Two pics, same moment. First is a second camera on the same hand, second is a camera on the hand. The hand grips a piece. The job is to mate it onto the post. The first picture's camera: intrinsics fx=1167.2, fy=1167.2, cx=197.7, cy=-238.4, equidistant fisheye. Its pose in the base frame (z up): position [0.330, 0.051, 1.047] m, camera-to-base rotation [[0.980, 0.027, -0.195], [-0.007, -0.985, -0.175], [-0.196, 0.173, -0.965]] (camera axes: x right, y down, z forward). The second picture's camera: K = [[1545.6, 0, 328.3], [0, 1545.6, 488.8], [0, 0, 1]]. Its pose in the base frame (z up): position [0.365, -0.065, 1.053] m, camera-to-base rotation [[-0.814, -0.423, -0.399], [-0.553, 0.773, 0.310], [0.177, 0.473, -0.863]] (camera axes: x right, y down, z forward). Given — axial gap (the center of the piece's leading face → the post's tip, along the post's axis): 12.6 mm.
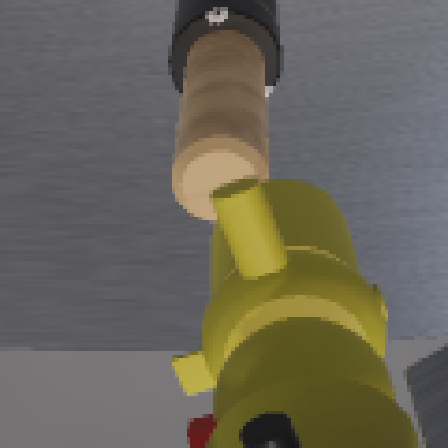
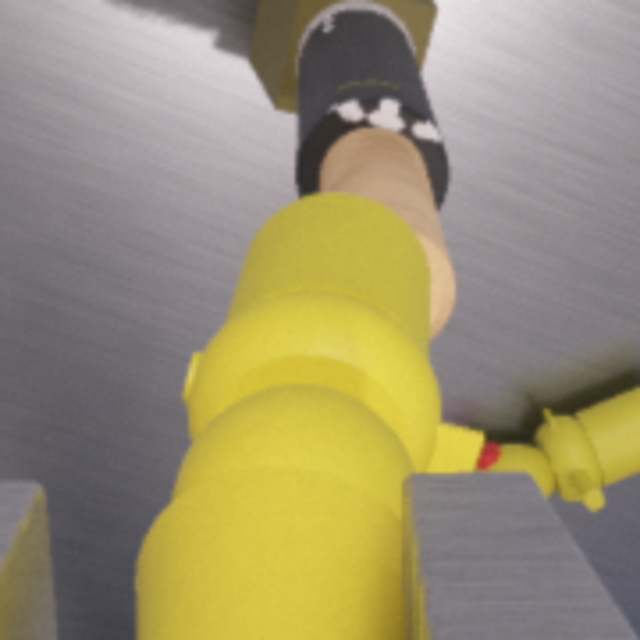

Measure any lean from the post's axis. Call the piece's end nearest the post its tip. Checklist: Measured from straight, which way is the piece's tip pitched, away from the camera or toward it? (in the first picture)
The tip is pitched 6° away from the camera.
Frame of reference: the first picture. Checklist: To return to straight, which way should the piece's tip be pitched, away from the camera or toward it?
The tip should be pitched 6° toward the camera.
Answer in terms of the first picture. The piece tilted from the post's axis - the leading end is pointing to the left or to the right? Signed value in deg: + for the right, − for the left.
-2
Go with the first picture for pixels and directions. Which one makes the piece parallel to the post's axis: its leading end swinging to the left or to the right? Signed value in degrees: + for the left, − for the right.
-2
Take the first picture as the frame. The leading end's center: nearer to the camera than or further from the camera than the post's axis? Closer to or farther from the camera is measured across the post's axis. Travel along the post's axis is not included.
further
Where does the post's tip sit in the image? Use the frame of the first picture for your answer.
(220, 185)
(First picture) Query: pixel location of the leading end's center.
(280, 239)
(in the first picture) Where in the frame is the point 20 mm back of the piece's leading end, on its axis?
(289, 307)
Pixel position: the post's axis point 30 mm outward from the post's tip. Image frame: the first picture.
(215, 299)
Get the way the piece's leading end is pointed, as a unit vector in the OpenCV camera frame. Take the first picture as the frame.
[0.01, -0.01, 1.00]
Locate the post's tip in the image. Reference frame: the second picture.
(389, 297)
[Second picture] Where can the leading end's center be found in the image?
(336, 282)
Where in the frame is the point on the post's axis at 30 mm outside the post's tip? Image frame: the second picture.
(405, 412)
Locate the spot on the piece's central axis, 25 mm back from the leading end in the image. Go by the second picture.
(316, 402)
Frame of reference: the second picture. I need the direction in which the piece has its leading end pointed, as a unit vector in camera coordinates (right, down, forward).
[0.07, -0.51, 0.86]
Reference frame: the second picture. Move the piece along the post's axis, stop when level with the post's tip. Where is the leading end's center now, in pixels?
(334, 242)
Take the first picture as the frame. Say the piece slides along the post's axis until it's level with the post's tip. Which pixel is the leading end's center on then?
(277, 196)
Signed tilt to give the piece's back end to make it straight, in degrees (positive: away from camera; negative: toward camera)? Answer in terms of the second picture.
-4°
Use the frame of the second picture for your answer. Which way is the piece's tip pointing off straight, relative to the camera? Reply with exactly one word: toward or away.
toward
